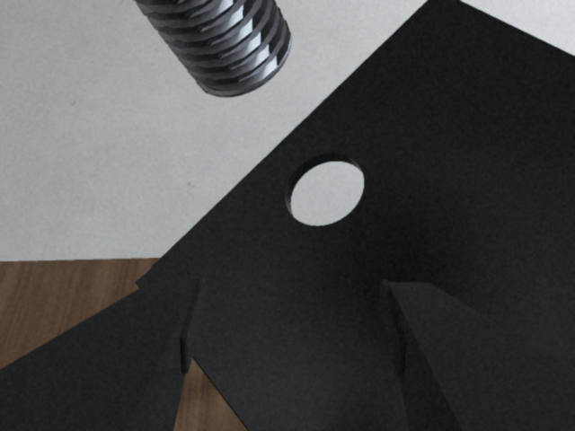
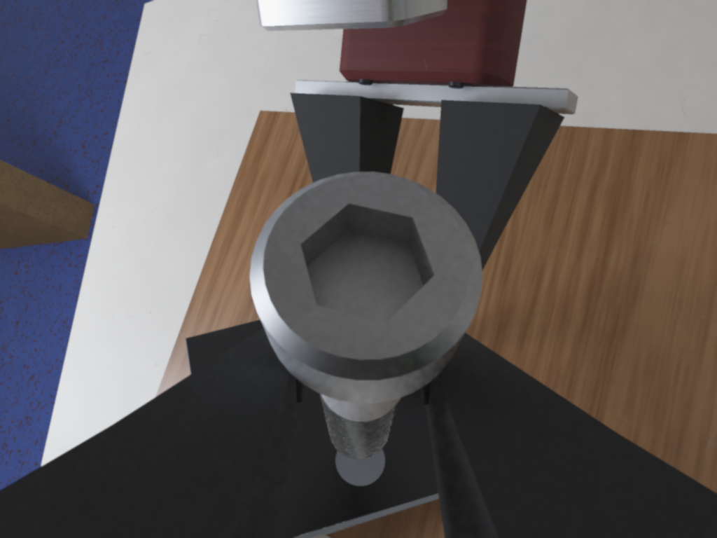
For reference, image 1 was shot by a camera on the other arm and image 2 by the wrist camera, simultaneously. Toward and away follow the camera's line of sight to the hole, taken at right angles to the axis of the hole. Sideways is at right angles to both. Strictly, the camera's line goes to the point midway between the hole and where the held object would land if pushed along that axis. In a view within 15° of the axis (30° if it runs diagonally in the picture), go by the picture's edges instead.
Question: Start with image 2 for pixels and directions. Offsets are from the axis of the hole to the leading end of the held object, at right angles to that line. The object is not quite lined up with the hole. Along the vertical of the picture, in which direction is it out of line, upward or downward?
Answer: Upward
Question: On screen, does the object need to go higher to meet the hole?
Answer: No
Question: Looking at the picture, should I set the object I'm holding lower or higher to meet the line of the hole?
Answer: lower
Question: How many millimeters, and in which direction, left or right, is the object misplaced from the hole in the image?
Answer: 1.0 mm, left
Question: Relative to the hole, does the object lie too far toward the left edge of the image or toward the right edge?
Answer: It lies too far toward the left edge.
